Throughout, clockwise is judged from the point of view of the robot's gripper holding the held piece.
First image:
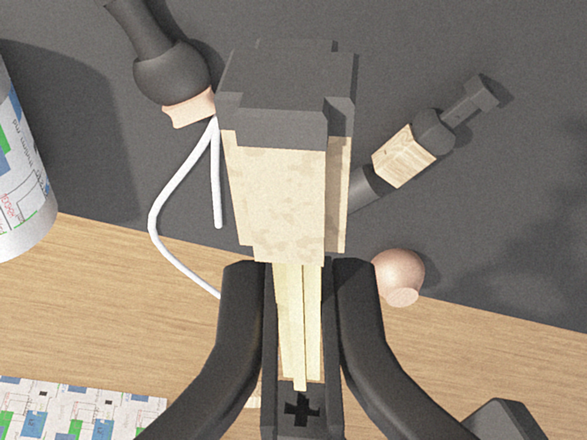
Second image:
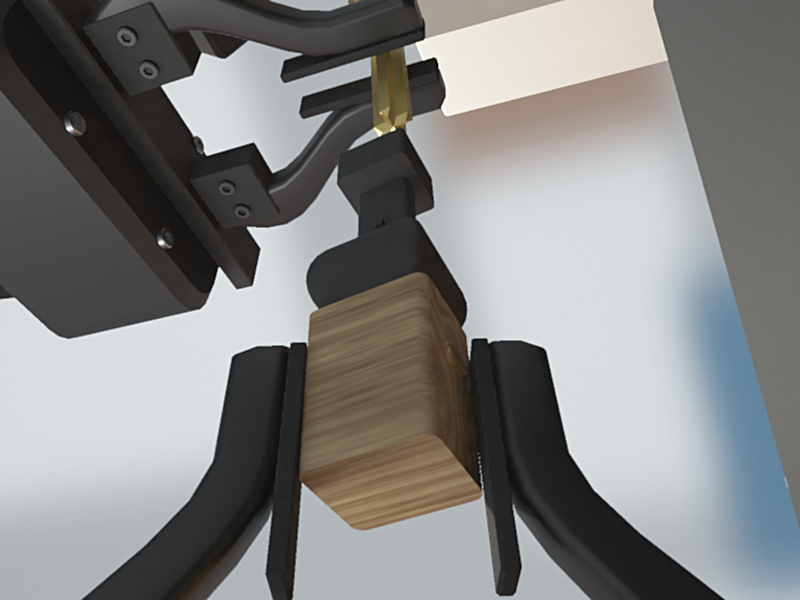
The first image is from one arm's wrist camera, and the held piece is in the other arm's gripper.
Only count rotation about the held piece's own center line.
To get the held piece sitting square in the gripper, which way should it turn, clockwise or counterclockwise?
clockwise
